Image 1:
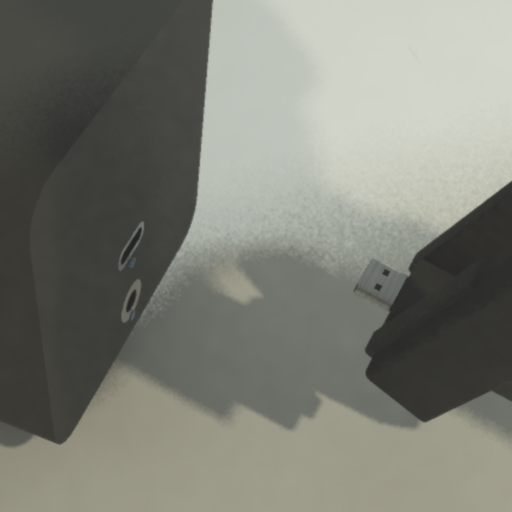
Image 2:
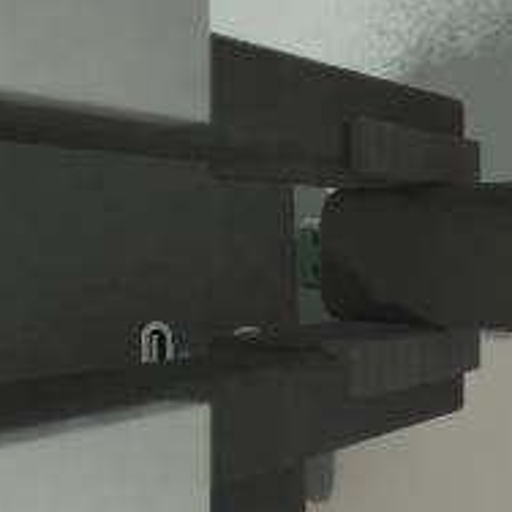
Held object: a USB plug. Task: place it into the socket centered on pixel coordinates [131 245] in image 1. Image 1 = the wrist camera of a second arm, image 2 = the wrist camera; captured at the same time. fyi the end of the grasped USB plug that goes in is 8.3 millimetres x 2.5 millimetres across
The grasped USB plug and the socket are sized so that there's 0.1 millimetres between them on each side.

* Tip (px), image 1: (362, 275)
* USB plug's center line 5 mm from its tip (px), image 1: (388, 288)
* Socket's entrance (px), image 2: (157, 358)
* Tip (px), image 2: (305, 254)
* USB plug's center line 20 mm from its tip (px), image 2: (426, 255)
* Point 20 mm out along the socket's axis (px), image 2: (228, 352)
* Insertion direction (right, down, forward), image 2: [-0.66, 0.11, 0.74]
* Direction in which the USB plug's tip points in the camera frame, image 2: [-0.74, 0.00, 0.67]
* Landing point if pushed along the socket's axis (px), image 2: (157, 282)
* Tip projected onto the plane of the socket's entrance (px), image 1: (157, 206)

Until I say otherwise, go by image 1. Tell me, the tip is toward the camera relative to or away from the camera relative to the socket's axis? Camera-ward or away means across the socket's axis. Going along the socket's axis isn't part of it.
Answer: Away

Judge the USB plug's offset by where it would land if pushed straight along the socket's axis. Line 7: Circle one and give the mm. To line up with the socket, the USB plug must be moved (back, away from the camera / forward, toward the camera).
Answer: Forward, toward the camera, 8 mm

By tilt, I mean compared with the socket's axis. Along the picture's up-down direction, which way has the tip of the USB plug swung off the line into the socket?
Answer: Upward

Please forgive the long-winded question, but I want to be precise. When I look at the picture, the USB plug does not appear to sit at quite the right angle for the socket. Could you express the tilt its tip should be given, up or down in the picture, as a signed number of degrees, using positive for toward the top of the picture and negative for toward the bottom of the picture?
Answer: -8.9°

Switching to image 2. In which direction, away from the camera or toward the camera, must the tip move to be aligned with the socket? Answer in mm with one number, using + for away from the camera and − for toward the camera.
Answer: -2

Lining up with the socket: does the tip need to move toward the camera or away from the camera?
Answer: Toward
